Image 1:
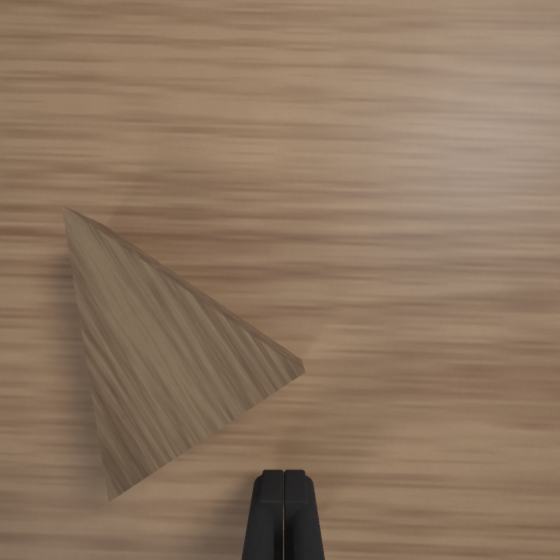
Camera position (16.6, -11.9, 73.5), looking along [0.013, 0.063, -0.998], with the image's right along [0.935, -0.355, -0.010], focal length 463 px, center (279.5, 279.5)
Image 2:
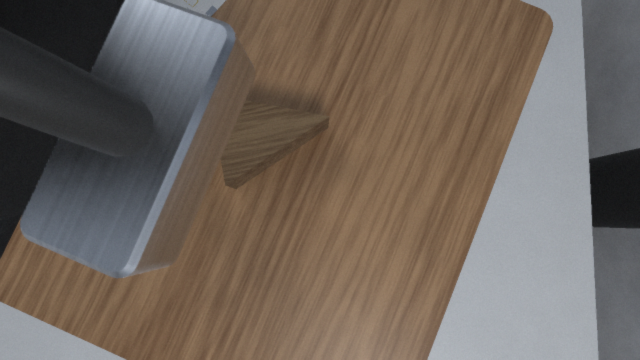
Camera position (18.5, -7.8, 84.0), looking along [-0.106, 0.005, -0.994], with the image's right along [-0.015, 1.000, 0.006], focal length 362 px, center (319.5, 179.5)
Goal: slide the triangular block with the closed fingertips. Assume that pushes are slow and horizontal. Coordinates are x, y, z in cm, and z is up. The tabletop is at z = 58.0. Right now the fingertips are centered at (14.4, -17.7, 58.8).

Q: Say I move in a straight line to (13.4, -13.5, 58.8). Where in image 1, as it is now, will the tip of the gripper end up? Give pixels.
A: (206, 393)

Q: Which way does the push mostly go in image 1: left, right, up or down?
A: up

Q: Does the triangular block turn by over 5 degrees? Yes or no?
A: No
